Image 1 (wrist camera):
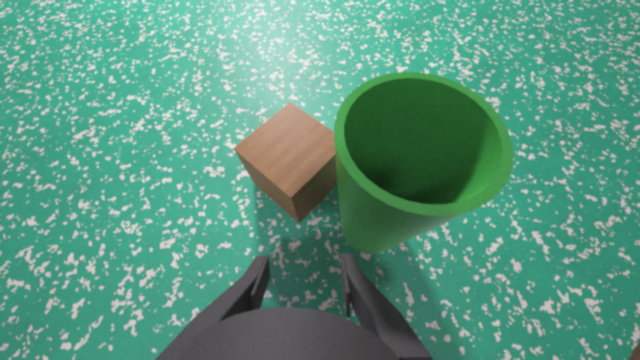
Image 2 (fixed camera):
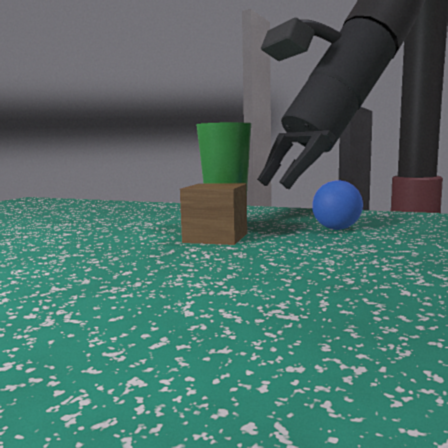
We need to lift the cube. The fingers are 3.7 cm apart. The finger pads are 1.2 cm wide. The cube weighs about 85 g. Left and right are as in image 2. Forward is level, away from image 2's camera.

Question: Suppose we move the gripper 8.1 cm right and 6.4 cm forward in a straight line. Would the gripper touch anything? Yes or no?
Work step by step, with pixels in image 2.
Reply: Path of the gripper's tip: [272, 184] to [333, 177]
Height above the table: 4.8 cm to 4.8 cm
Nothing is in the way.
Answer: No
